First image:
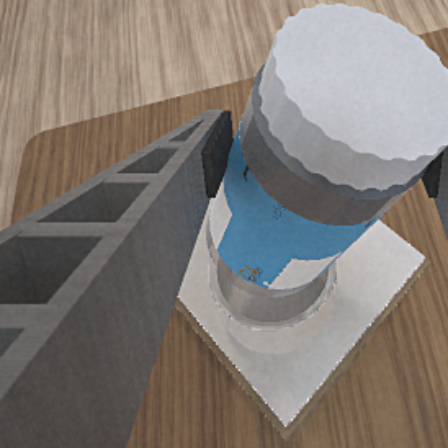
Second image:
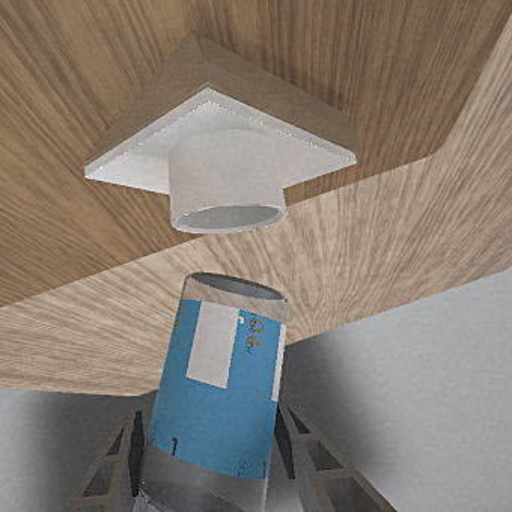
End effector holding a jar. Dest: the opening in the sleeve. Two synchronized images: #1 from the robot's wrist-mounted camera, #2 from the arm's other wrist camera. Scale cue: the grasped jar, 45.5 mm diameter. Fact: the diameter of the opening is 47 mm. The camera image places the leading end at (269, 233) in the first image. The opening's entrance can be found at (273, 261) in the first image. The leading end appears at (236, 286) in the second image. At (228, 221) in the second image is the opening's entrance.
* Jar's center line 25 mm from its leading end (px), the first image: (288, 203)
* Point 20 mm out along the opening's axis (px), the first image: (271, 240)
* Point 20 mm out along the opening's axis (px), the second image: (233, 264)
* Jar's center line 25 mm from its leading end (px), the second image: (225, 348)
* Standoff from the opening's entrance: 29.7 mm
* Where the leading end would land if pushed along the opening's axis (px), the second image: (228, 219)
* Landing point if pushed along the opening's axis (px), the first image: (272, 267)

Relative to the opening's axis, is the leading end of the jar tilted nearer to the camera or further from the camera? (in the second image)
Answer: Further

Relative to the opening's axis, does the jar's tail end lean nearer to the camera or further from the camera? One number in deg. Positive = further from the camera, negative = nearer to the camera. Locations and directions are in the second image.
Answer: -5

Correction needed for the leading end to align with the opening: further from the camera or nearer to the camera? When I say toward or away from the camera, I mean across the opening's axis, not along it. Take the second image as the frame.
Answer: Further

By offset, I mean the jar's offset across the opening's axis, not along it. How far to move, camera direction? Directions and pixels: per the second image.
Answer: 2.3 mm away from the camera.

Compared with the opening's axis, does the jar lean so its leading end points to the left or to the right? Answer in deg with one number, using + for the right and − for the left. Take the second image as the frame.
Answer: 17

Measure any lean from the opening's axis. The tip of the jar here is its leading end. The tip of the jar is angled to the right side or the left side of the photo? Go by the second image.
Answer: It is angled to the right side.
